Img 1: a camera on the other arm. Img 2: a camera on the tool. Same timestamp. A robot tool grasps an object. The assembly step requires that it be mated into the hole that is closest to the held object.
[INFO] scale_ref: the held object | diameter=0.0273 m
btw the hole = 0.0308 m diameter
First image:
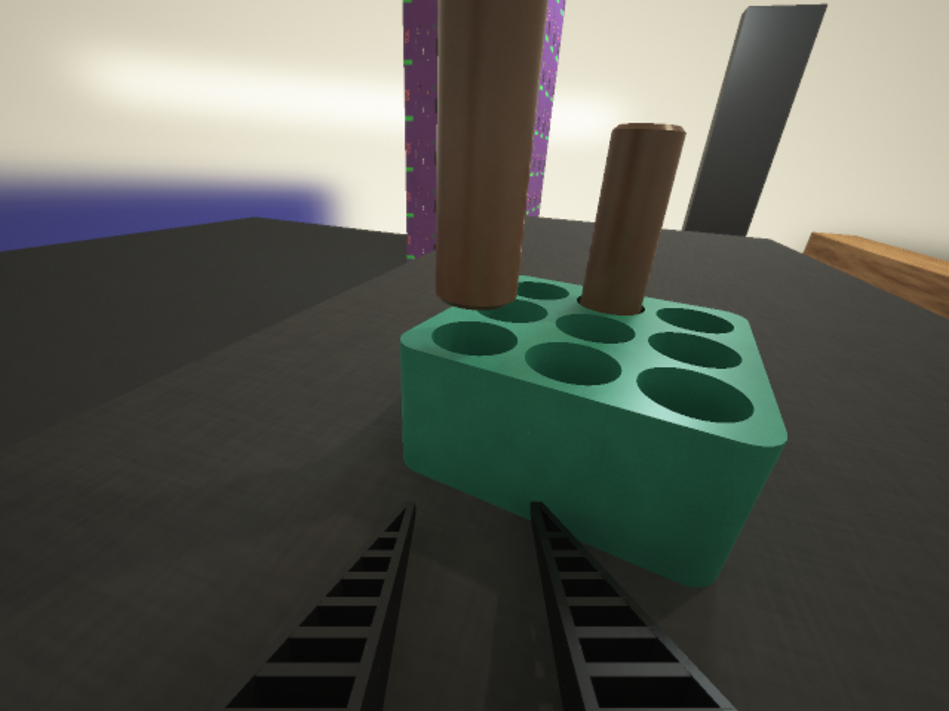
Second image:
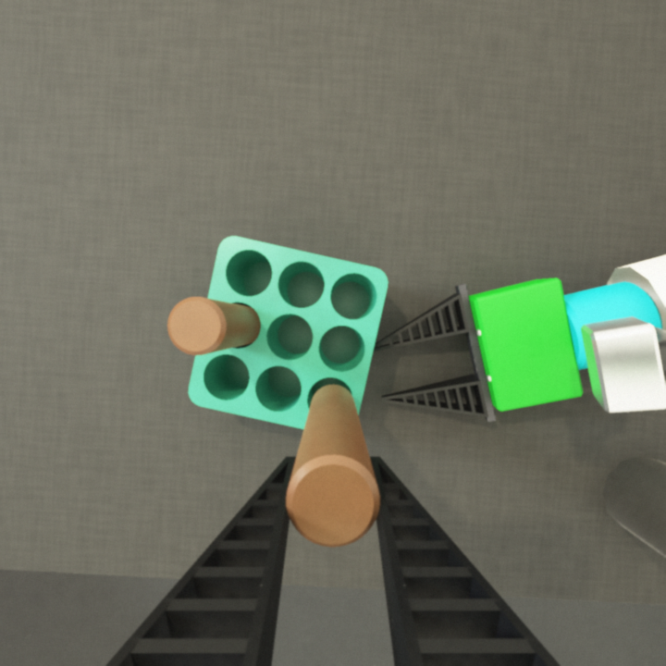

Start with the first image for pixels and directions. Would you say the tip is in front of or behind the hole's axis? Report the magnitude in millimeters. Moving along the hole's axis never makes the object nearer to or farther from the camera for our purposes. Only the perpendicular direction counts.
in front, 1.7 mm
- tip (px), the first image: (475,298)
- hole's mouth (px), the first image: (474,336)
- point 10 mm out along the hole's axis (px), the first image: (476,310)
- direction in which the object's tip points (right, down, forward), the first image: [-0.05, 0.89, 0.45]
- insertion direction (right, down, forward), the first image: [-0.06, 0.89, 0.45]
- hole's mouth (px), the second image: (330,400)
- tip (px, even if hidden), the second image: (332,405)
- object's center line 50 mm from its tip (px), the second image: (332,430)
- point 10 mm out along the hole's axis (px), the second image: (330,403)
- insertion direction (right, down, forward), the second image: [0.00, -0.03, 1.00]
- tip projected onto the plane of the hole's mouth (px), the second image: (332,400)
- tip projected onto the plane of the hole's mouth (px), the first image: (473,338)

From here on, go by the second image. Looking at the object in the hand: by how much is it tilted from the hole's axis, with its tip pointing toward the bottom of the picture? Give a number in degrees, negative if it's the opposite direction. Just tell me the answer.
0
